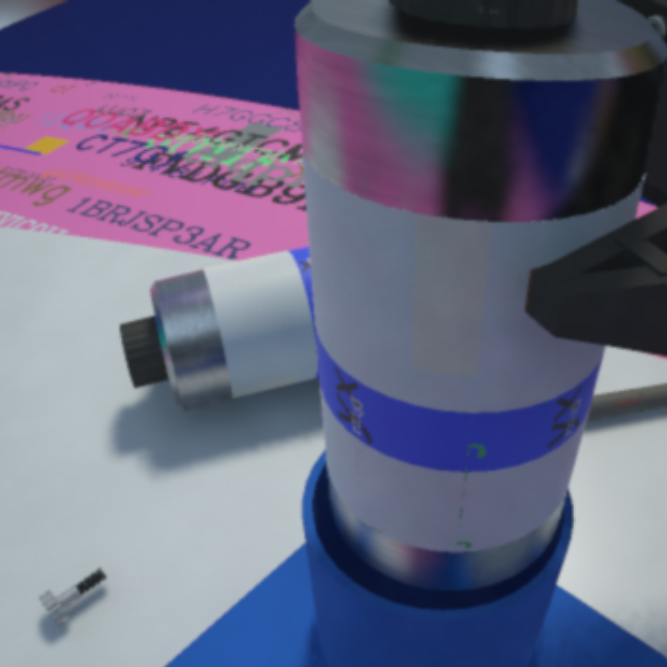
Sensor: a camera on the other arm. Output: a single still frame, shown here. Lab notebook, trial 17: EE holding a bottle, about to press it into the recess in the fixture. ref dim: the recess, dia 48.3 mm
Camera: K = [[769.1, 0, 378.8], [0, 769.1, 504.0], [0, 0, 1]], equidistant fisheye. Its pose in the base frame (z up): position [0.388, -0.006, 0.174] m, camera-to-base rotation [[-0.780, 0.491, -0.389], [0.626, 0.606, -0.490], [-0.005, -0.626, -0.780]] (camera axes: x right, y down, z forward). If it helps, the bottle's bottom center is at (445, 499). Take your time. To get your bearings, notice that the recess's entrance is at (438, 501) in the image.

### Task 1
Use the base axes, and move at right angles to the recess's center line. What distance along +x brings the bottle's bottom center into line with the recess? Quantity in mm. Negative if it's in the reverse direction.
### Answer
0.2
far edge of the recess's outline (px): (447, 413)
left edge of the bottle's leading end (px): (342, 489)
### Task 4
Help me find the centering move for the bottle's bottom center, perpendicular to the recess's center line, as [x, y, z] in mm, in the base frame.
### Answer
[0.2, -1.5, 0.0]
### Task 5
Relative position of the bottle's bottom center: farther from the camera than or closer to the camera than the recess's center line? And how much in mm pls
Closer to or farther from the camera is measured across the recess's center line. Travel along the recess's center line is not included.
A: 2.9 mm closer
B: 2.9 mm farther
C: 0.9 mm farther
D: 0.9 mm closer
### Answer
D
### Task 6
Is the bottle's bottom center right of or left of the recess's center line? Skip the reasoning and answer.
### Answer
right
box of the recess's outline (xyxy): [313, 412, 563, 610]
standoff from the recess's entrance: 1.8 mm
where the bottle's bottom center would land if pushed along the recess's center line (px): (444, 505)
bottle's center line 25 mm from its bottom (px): (454, 402)
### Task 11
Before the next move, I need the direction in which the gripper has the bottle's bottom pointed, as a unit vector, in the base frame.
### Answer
[0.00, 0.00, -1.00]
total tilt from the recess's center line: 0°
